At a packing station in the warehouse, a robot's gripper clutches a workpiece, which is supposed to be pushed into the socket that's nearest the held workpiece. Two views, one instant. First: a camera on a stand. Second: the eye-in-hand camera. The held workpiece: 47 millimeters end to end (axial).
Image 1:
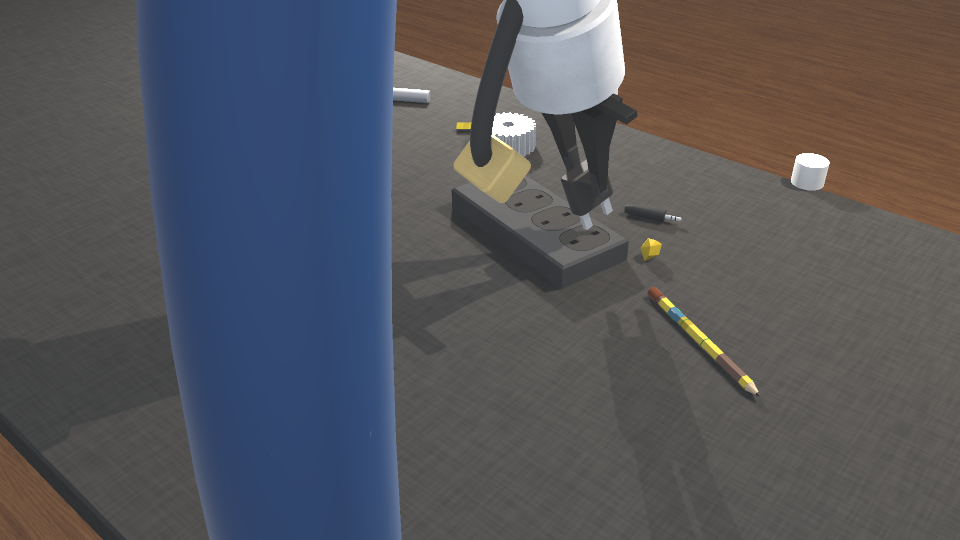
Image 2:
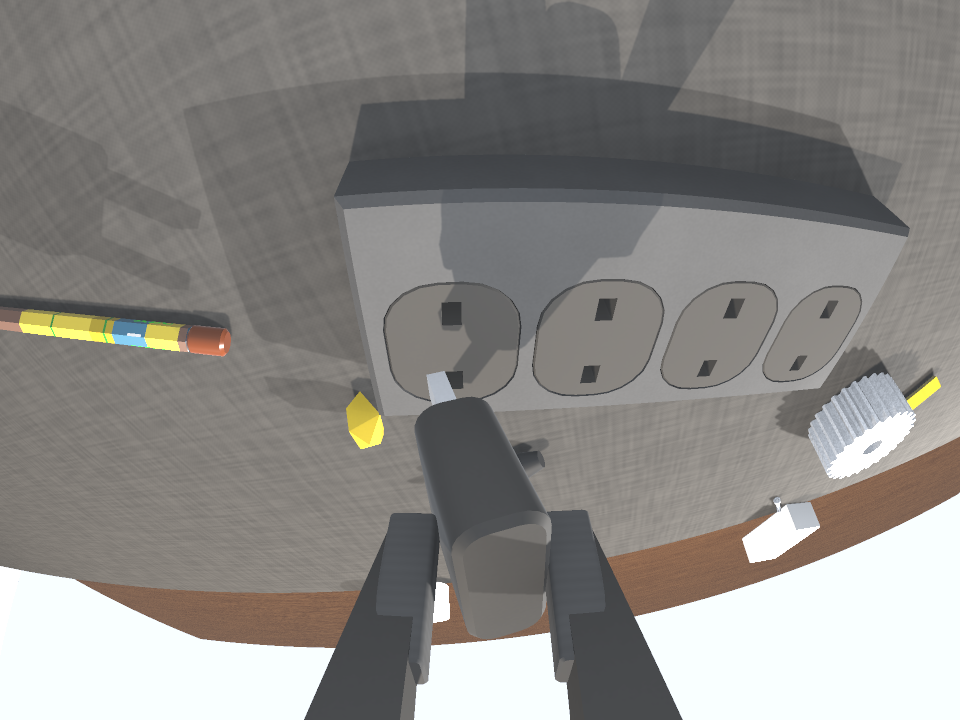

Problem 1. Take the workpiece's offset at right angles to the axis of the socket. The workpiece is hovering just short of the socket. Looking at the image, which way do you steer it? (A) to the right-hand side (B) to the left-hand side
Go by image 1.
B

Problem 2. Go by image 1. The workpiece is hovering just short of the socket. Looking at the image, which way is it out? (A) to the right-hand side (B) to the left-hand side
A

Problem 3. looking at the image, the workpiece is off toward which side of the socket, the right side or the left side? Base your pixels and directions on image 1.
the right side

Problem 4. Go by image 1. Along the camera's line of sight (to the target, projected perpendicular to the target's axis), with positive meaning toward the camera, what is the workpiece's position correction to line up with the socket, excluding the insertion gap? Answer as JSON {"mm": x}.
{"mm": 5}

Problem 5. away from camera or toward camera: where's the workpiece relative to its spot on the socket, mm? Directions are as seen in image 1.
away from camera, 5 mm

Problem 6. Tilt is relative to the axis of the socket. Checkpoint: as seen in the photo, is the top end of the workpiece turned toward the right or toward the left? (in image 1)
left

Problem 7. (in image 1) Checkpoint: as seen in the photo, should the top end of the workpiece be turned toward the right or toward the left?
right

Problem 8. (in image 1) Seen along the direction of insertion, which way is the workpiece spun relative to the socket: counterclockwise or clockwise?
It's spun counterclockwise.
